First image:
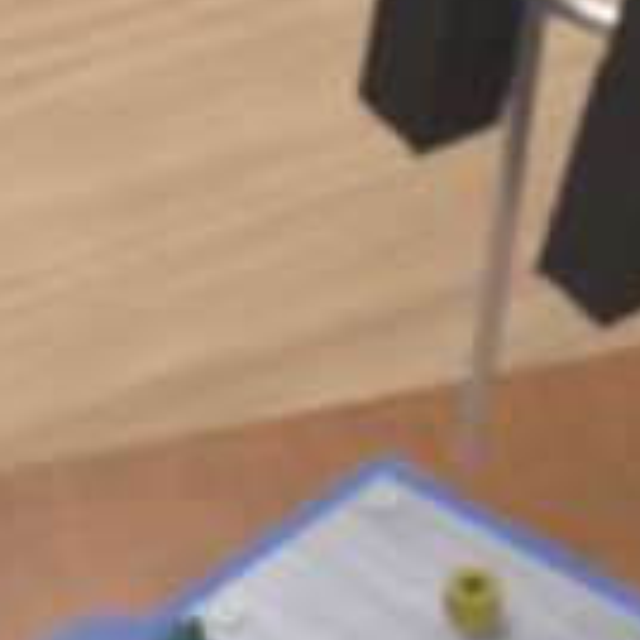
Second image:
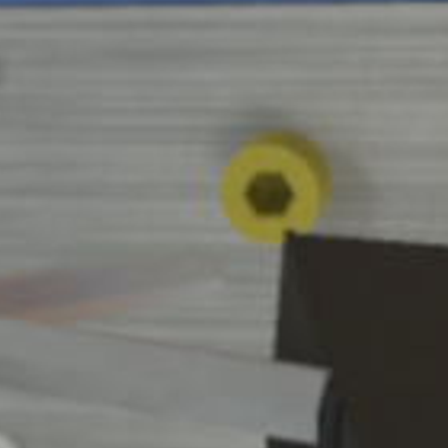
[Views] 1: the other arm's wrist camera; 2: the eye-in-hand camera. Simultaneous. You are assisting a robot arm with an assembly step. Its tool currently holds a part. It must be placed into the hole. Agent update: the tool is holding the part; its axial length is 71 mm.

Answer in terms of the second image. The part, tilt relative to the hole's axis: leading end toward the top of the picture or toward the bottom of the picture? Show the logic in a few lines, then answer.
Leading end at (202, 273)
30 mm back along its center line: (86, 291)
If it were straight, that would be at (94, 402)
The difference has a component of 106.3 px toward the top of the picture
At about 14.94 px/mm, that's 106.3 / 14.94 = 7.1 mm
Its rear end leans asin(7.1 / 30) = 14° that way, so its leading end points toward the bottom of the picture
Answer: down
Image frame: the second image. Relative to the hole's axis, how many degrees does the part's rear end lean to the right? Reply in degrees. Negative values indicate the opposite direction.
-1
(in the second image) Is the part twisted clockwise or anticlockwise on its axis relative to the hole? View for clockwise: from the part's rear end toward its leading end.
clockwise
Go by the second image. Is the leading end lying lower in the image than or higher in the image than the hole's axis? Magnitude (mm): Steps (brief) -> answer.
Leading end at (202, 273), hole at (268, 195)
Gap along the axis ≈ 22.2 mm
Pushed straight in, it lands at (264, 199)
Its miss has a component of 4.4 px toward the bottom of the picture
Scale that way ≈ 11.58 px/mm
Offset = 4.4 / 11.58 = 0.4 mm
Answer: lower, 0.4 mm
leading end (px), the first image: (467, 468)
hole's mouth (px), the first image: (472, 583)
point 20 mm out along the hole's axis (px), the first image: (471, 480)
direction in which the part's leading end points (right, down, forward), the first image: [-0.14, 0.87, 0.47]
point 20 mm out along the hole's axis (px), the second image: (214, 260)
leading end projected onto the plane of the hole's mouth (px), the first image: (469, 583)
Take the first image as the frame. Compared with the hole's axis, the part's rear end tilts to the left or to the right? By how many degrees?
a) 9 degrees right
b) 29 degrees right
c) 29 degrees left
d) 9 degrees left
a
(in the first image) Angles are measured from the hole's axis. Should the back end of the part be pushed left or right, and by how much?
Left, 9°
